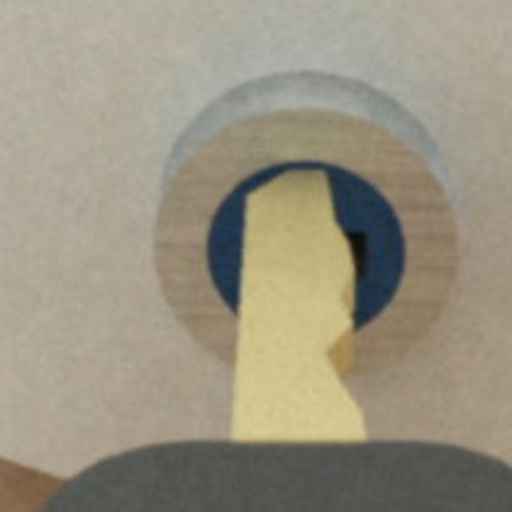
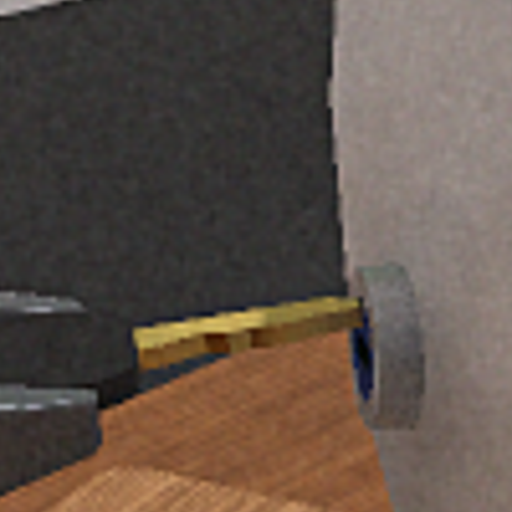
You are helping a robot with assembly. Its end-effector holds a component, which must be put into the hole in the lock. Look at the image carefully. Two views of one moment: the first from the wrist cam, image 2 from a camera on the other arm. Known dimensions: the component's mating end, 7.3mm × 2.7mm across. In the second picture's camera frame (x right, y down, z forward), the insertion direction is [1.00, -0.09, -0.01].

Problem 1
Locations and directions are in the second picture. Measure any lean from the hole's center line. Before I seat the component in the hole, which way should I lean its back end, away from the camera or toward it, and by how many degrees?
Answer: Toward the camera, by 2 degrees.
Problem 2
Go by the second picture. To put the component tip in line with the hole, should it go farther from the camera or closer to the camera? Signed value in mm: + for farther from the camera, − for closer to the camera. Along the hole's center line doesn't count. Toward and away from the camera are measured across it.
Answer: 2
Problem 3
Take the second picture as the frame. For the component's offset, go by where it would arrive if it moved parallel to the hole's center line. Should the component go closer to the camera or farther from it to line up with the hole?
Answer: Farther
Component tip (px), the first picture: (307, 189)
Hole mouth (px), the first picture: (306, 254)
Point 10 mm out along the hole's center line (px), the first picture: (304, 334)
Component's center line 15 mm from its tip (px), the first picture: (304, 327)
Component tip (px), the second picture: (359, 313)
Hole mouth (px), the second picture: (362, 349)
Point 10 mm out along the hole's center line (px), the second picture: (281, 356)
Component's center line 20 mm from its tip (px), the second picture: (198, 340)
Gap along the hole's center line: 0 mm
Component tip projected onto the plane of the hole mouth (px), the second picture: (361, 313)
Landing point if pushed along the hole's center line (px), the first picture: (307, 187)
